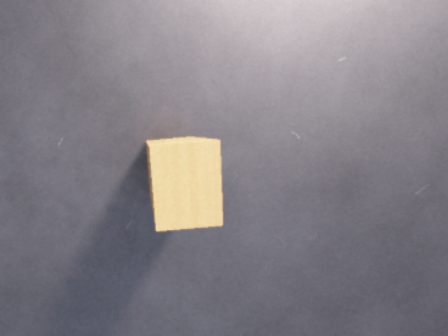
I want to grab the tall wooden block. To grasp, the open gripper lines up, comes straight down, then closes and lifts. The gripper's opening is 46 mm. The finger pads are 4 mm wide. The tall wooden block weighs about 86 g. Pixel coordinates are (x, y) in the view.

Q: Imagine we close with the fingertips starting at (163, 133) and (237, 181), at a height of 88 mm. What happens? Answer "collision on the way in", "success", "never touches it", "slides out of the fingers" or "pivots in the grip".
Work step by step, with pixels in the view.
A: Way in: clear.
The fingers overlap it by 21 mm from their tips.
They meet a corner or a slope.
That's too steep for friction to hold.
Answer: slides out of the fingers
